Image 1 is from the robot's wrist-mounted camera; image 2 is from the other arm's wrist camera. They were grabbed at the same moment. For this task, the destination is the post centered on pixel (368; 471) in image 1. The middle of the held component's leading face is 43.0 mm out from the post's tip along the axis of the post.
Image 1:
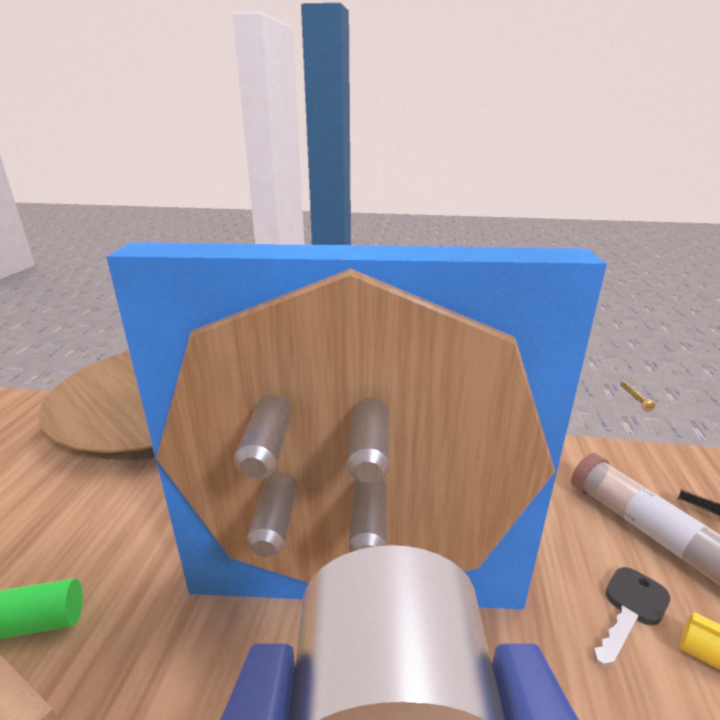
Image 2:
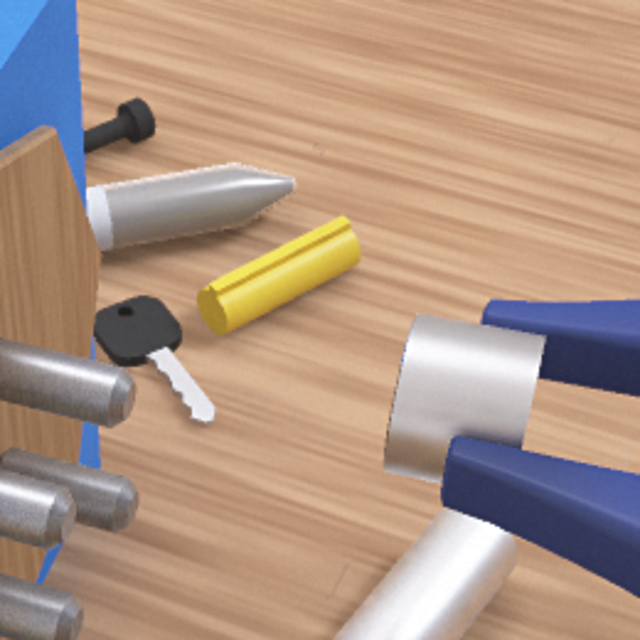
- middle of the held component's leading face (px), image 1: [389, 605]
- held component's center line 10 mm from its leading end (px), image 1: [393, 676]
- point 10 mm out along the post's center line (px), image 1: [366, 502]
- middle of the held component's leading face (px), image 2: [400, 392]
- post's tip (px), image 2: [129, 401]
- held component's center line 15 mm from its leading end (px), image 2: [498, 411]
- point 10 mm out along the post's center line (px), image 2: [187, 415]
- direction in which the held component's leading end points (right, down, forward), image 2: [-0.95, -0.21, 0.22]
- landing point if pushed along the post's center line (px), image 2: [137, 329]
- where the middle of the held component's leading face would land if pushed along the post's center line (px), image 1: [388, 429]
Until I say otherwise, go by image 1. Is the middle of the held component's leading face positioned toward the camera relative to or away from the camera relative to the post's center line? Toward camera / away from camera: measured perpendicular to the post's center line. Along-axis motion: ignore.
toward
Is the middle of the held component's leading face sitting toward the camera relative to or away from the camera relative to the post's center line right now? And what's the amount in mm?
toward, 12.2 mm
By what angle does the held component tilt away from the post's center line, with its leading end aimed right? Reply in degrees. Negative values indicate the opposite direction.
-3
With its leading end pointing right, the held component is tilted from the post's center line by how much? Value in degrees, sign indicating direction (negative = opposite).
-3
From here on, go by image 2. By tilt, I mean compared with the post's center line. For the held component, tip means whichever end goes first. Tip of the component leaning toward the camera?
Yes
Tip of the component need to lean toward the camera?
No
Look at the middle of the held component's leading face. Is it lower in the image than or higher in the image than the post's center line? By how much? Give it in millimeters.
higher, 11.6 mm
